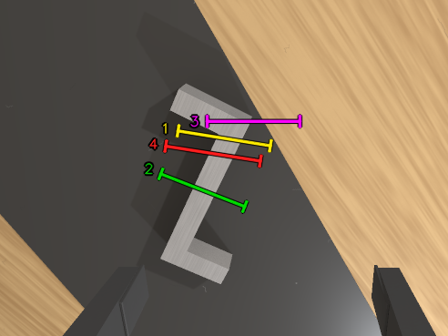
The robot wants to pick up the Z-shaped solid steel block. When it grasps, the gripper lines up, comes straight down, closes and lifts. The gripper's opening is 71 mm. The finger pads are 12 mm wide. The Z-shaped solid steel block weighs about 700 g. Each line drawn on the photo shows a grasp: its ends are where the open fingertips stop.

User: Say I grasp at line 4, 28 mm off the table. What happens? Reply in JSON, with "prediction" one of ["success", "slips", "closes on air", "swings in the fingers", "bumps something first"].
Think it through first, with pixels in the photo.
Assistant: Open fingertips: [165, 146] and [260, 161]
Way in: clear.
Between the pads: nothing. They close 4 mm short of it.
Answer: {"prediction": "closes on air"}
